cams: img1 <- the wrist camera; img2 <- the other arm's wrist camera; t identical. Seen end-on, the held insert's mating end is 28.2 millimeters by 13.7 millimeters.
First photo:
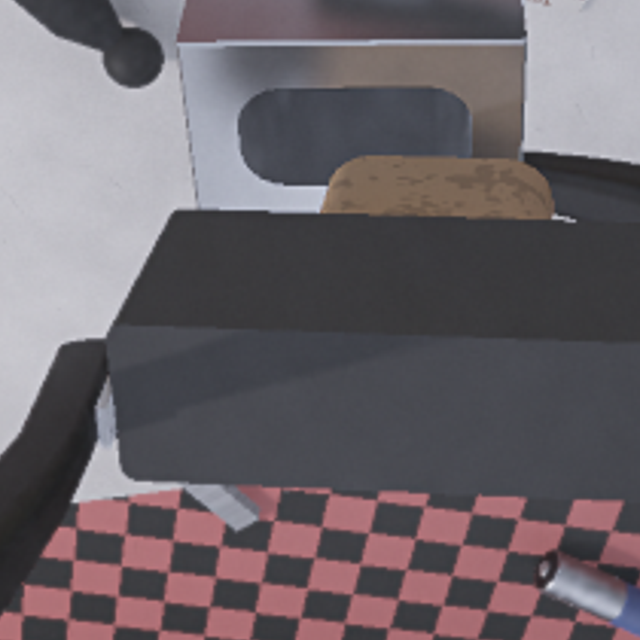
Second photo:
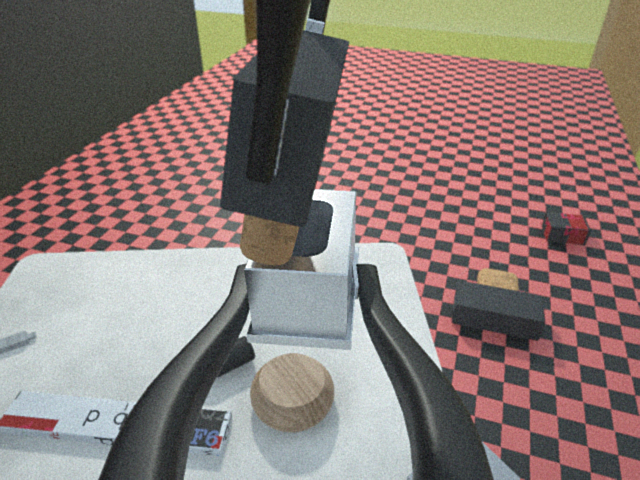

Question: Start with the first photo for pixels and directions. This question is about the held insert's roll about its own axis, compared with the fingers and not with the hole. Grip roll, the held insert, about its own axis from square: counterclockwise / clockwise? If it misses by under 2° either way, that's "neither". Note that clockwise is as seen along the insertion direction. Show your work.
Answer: Across its tip, its midline runs from (335, 201) to (546, 207)
Square in the fingers, that would run from (335, 201) to (546, 207)
So it's rolled about 0°
Final answer: neither

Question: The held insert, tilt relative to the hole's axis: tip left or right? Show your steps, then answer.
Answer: Tip at (440, 204)
30 mm back along its center line: (420, 321)
If it were straight, that would be at (444, 368)
The difference has a component of 25.3 px left
At about 9.1 px/mm, that's 25.3 / 9.1 = 2.8 mm
Its back end leans asin(2.8 / 30) = 5° that way, so its tip points right
Final answer: Right

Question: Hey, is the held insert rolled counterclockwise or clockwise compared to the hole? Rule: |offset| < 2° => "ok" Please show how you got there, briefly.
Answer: Across its tip, its midline runs from (335, 201) to (546, 207)
Matched to the hole, that would run from (335, 201) to (546, 208)
So it's rolled about 0°
Final answer: ok

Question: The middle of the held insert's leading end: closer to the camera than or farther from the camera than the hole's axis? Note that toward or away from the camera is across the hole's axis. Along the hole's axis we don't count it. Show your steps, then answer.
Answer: The first photo: tip at (440, 204), hole at (356, 137)
The second photo: tip at (271, 235), hole at (306, 225)
Let g be the gap along the axis, d the offset away from the first photo's camera, and s the offset to the right in the first photo
s ≈ 10.7 mm
In the first photo it looks 7.9 mm out along the axis: 0.57 g + 0.82 d - 0.04 s = 7.9
In the second photo it looks -2.4 mm out along the axis: 0.82 g + 0.11 d - 0.56 s = -2.4
Solving: g = 3.3 mm, d = 7.8 mm
Final answer: Farther

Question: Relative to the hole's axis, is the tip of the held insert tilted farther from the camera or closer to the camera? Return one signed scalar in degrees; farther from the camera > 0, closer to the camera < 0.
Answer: 12

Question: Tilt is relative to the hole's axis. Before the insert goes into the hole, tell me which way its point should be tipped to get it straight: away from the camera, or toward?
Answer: Toward

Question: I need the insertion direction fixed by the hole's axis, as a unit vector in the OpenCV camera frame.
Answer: [-0.02, -0.63, 0.78]

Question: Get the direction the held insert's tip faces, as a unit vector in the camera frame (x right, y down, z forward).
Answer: [0.07, -0.45, 0.89]

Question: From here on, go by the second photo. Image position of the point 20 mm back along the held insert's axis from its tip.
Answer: (283, 170)

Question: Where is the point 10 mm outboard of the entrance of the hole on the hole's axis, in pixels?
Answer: (304, 196)

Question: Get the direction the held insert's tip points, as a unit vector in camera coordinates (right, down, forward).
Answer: [-0.20, 0.82, 0.53]

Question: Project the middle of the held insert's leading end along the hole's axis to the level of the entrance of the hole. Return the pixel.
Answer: (272, 245)

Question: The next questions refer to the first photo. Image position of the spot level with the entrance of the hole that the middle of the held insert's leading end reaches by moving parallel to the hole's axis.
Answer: (440, 188)

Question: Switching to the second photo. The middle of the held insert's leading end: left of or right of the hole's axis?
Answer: Left
